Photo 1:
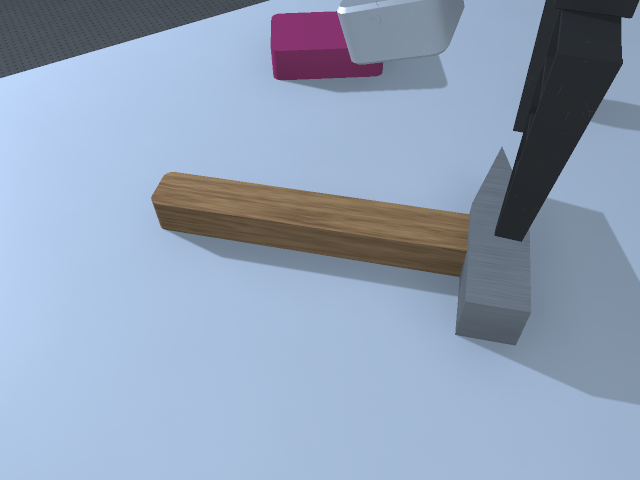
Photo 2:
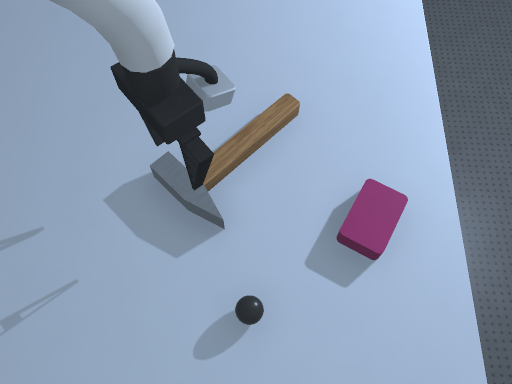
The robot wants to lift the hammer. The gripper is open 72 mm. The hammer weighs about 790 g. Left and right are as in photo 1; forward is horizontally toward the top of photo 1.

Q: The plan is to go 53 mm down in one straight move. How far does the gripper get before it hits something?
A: About 43 mm
